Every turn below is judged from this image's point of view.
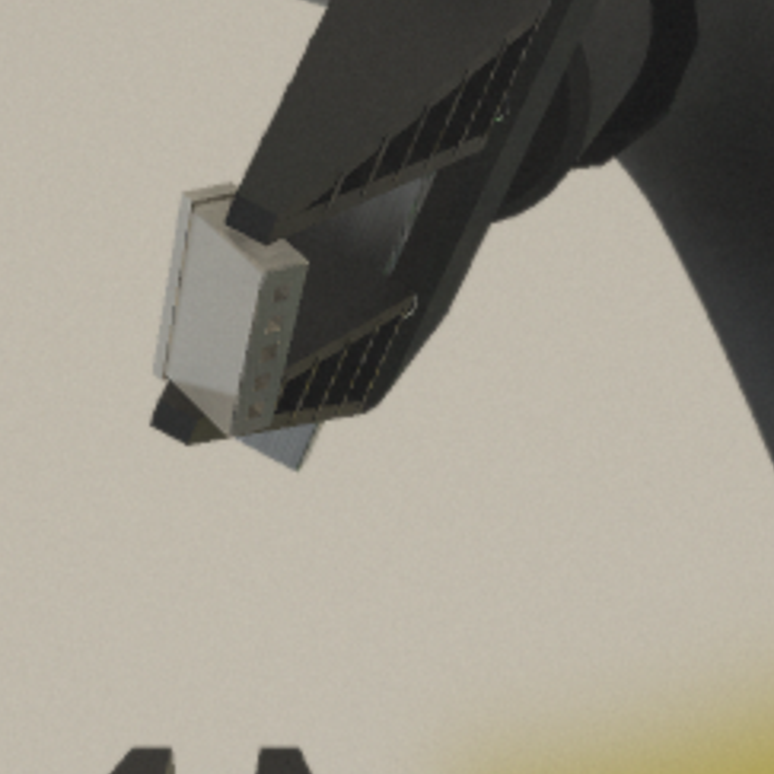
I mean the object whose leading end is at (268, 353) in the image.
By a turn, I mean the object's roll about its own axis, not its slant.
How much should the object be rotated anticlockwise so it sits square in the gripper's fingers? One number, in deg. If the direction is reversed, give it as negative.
-10.2
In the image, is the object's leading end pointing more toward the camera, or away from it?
Toward
